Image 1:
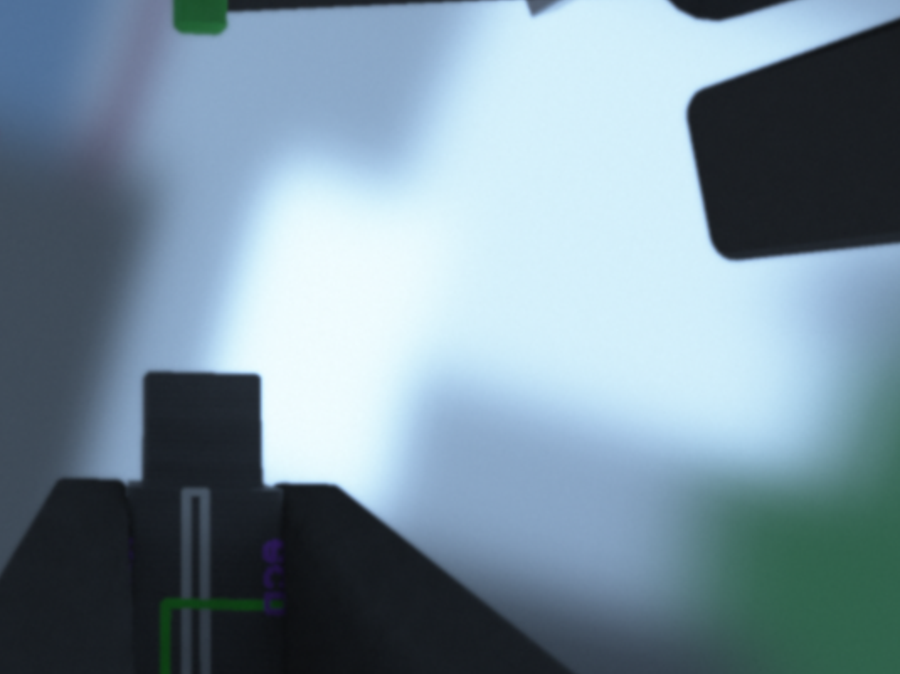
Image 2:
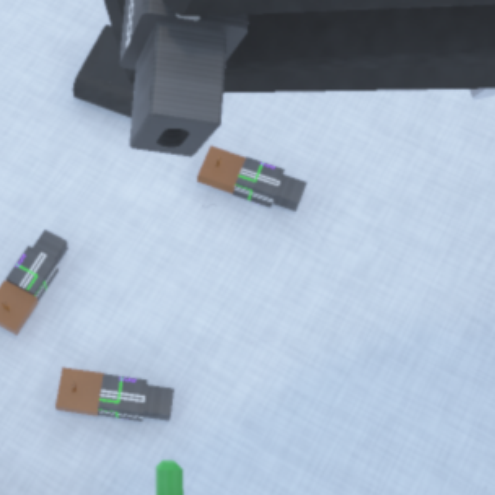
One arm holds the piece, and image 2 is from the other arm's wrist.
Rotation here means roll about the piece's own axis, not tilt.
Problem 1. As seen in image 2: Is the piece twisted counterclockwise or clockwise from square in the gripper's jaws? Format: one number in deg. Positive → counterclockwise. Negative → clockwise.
0

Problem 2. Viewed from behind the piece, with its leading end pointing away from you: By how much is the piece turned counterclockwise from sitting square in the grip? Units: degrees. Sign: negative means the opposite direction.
0

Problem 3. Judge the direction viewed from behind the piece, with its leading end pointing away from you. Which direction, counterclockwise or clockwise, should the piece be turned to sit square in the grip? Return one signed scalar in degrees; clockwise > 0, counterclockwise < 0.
0
